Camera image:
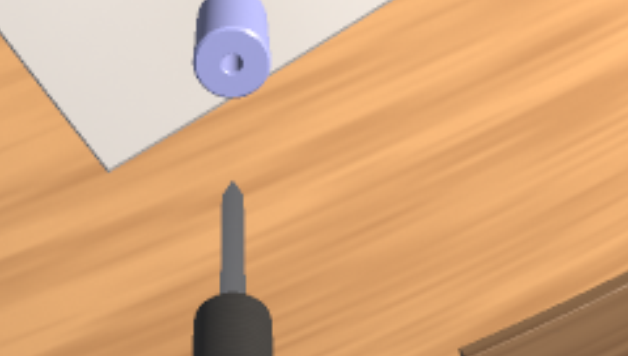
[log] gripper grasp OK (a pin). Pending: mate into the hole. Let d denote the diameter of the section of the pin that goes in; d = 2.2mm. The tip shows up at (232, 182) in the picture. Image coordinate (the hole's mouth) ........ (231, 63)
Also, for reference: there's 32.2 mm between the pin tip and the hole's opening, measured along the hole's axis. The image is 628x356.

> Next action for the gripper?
It's lined up and straight, so slide it straight in.
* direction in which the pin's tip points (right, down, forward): [0.00, -0.29, 0.96]
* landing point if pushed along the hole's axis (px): (232, 63)
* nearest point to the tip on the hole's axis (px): (231, 182)
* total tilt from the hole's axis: 0°
